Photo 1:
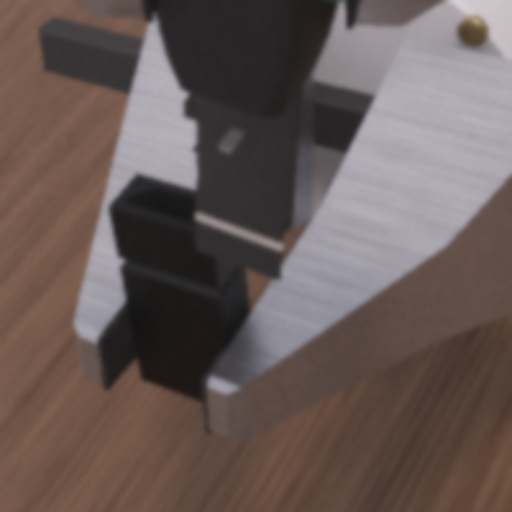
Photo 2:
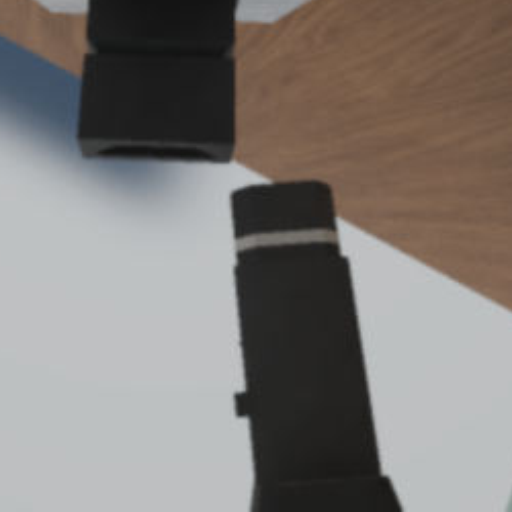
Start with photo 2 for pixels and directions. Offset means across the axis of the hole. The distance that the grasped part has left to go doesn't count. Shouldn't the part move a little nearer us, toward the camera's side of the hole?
Yes
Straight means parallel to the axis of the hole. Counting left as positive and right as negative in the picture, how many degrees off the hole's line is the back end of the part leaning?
-6°
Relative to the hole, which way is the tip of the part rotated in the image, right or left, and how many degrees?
Left, 6 degrees
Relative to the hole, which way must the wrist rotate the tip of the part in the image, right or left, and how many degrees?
Right, 6 degrees
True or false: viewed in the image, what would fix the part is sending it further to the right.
False
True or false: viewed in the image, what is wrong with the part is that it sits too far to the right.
True
